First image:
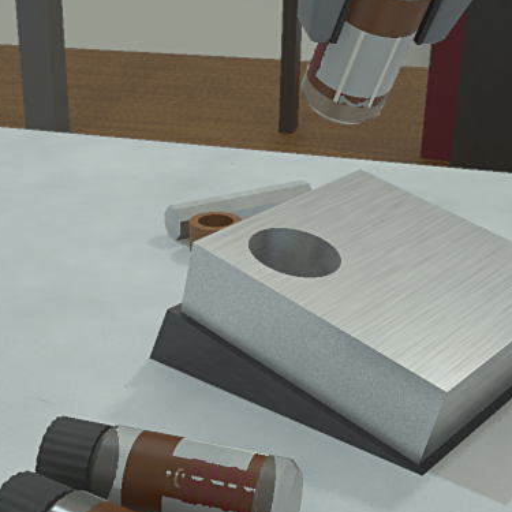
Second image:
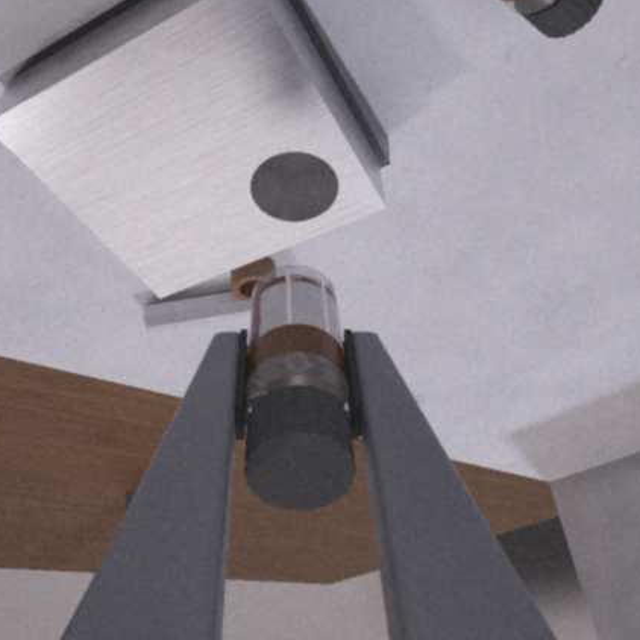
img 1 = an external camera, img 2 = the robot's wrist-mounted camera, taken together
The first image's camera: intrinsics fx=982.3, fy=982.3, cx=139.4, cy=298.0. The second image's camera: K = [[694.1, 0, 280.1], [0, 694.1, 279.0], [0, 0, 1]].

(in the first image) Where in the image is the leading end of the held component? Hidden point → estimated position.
(338, 102)
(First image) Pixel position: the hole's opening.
(294, 251)
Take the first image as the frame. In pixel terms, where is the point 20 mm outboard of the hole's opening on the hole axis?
(311, 185)
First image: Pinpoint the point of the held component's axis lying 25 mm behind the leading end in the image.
(375, 13)
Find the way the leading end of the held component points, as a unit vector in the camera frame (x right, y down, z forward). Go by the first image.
[-0.18, 0.66, 0.73]
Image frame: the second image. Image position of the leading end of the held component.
(293, 296)
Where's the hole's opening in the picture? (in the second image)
(294, 188)
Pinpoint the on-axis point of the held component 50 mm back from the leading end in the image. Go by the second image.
(299, 450)
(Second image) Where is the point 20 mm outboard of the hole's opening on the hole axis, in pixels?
(294, 235)
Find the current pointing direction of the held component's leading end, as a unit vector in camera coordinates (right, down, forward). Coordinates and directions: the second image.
[0.00, -0.52, 0.85]
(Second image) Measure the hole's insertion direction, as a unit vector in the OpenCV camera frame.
[0.01, -0.72, 0.70]
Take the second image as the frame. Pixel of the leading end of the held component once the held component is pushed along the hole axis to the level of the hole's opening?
(293, 183)
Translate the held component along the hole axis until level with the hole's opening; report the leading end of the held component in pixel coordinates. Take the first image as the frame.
(298, 255)
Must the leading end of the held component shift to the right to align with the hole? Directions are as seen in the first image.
No
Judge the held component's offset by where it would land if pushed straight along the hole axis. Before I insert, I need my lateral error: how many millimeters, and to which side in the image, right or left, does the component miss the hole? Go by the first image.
1.3 mm, right
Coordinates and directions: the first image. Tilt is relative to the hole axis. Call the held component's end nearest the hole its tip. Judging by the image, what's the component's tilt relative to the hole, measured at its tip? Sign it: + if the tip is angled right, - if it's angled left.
-7°
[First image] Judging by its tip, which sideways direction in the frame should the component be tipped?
Right
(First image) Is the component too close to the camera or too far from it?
Too close
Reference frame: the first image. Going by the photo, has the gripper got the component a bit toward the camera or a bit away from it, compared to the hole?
A bit toward the camera, 1.4 mm.
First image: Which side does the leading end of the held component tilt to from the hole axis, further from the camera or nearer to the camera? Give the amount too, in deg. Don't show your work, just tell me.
Further, 13°
